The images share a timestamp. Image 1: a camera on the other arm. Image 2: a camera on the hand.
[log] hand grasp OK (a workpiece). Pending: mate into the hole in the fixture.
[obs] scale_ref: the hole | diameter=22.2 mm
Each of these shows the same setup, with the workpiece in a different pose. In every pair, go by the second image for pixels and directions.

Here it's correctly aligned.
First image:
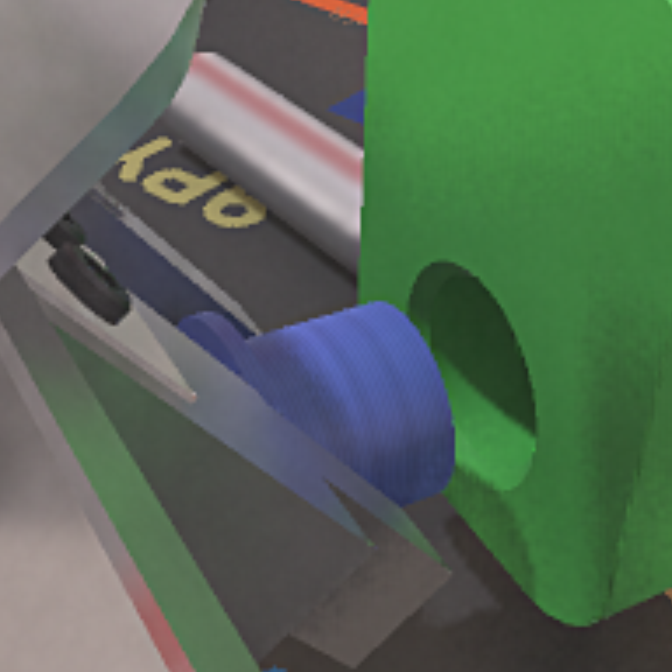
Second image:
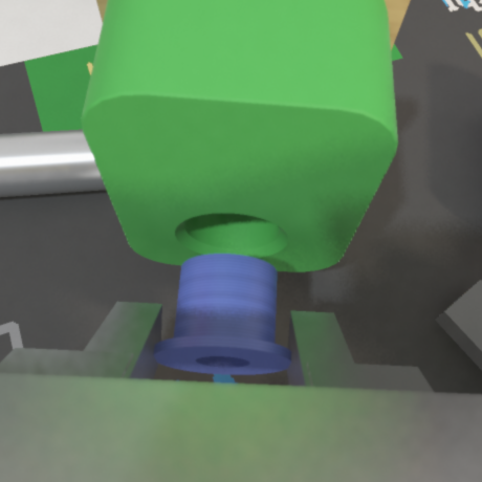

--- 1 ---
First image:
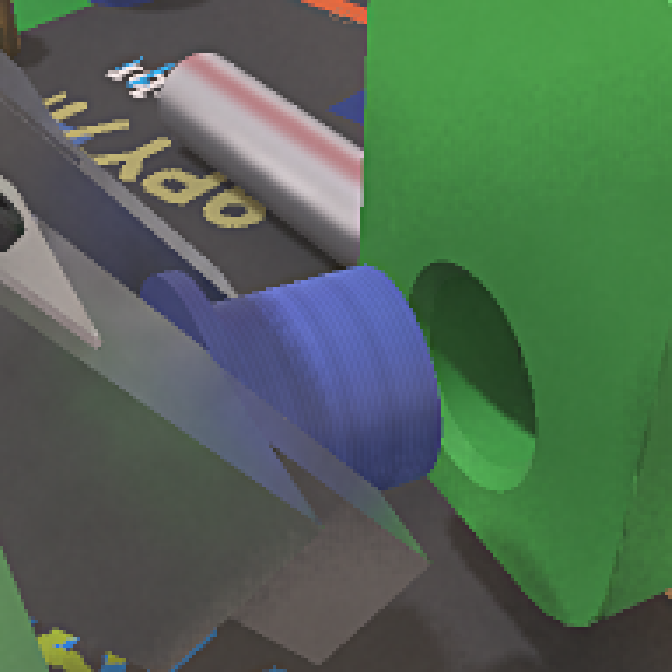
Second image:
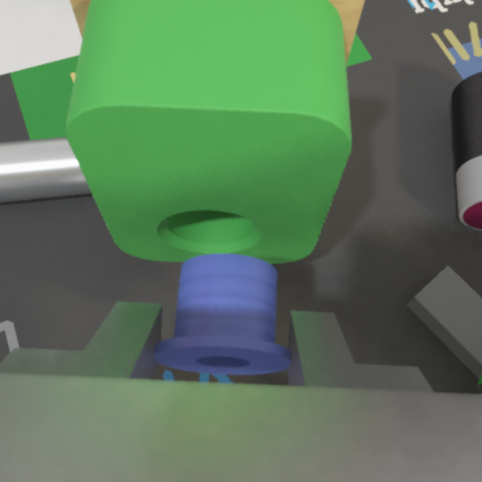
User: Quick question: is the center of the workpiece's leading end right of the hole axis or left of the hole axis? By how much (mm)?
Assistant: Right, 4.9 mm
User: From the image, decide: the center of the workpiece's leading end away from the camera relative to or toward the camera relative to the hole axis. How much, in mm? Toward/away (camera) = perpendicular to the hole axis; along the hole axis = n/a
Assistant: Toward, 9.2 mm

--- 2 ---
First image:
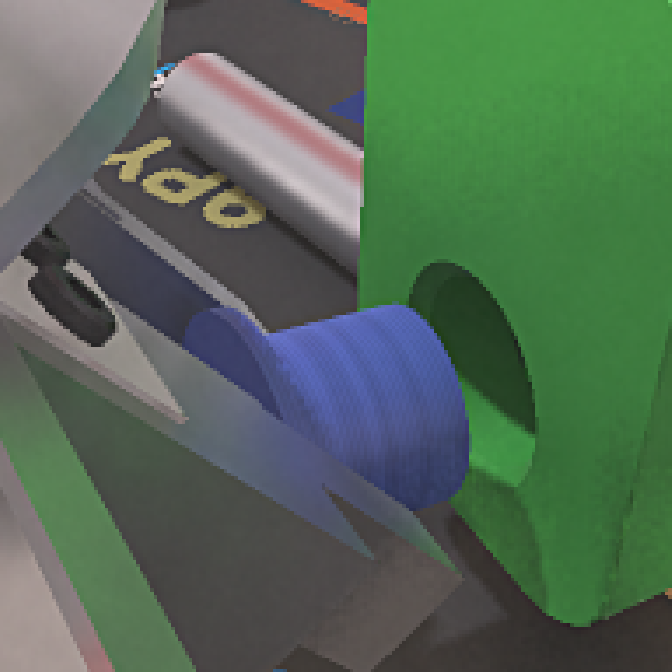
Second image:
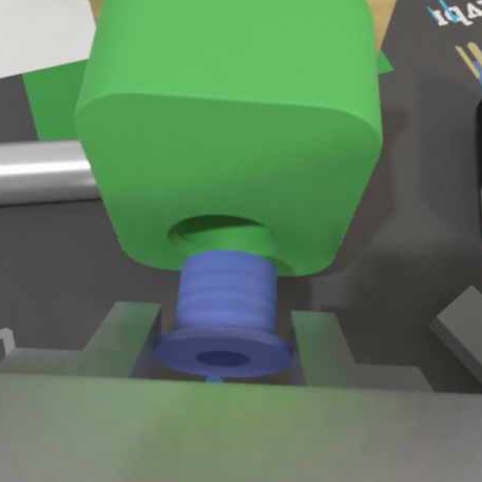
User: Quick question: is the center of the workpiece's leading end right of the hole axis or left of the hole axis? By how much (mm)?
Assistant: Right, 1.8 mm
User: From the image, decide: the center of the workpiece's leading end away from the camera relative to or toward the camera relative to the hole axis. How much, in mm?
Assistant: Toward, 0.8 mm

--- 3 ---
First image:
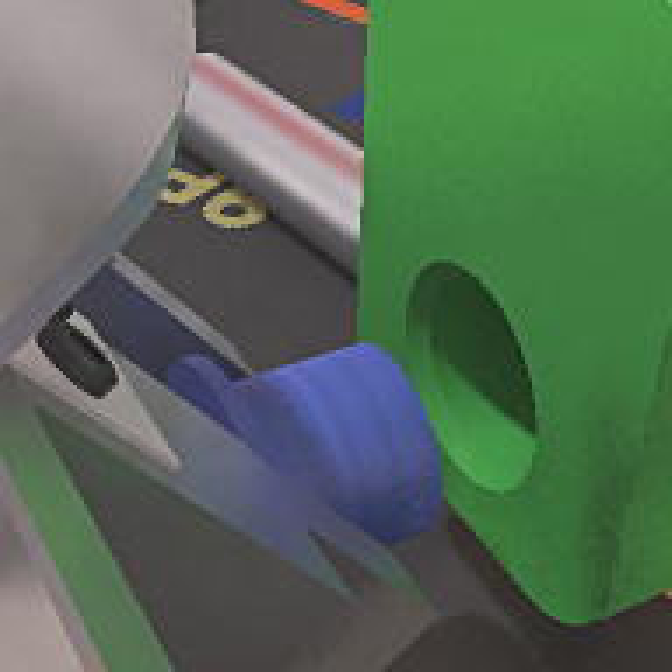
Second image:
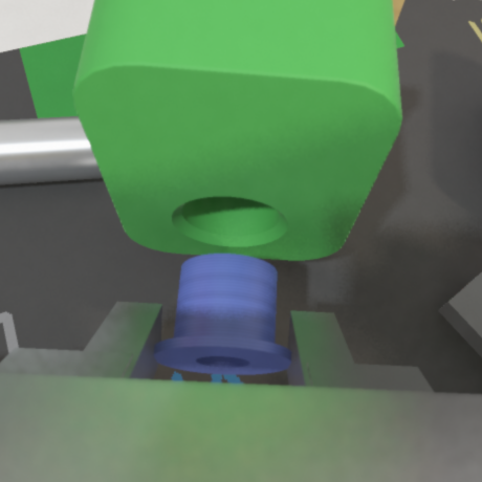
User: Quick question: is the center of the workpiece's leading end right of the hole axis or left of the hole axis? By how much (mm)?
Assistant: Right, 0.6 mm
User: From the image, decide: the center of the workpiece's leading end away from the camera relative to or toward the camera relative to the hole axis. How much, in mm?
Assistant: Away, 4.5 mm

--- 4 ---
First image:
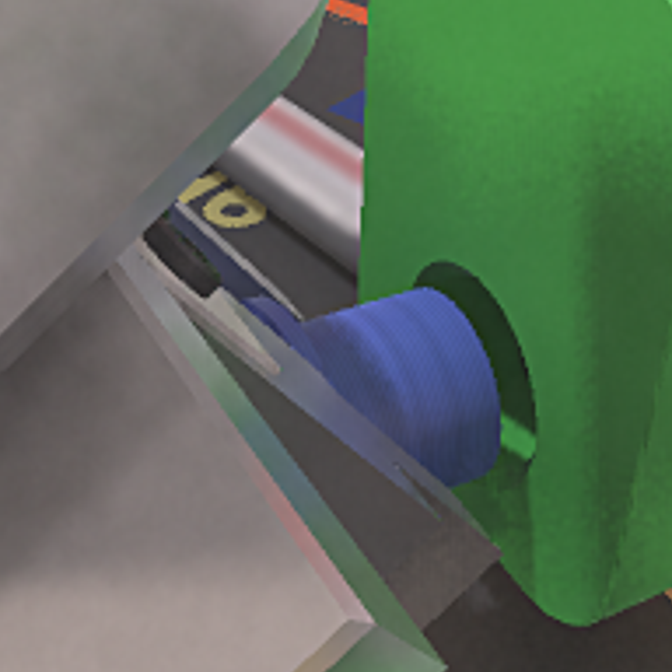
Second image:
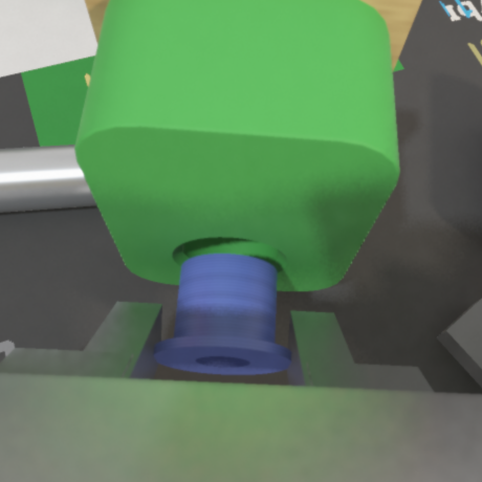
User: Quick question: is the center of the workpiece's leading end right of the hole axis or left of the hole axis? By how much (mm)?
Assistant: 0.0 mm
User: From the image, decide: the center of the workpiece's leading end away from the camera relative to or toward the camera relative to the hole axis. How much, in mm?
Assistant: Toward, 0.1 mm
